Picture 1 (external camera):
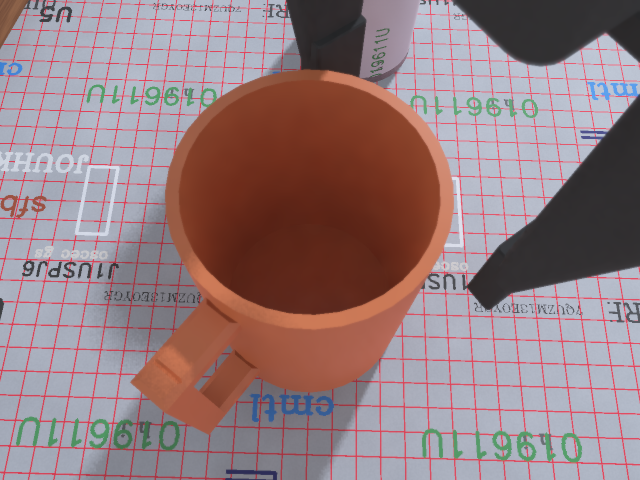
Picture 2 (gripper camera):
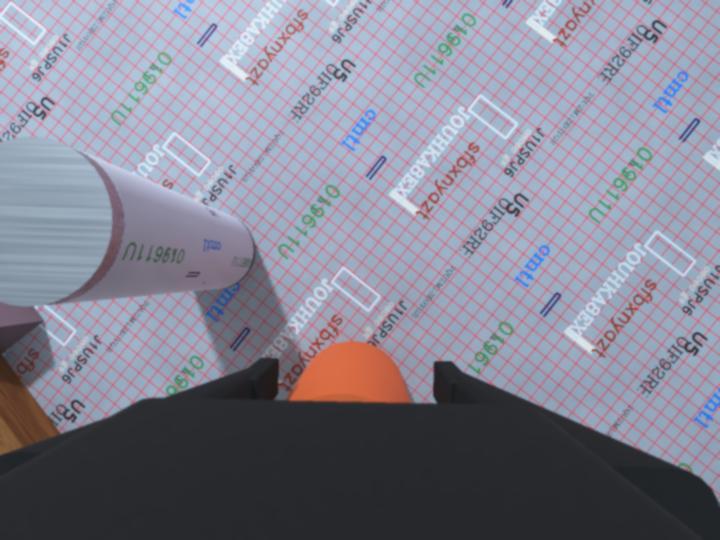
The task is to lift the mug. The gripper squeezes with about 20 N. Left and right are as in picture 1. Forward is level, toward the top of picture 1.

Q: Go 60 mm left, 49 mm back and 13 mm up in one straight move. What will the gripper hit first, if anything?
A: The mug
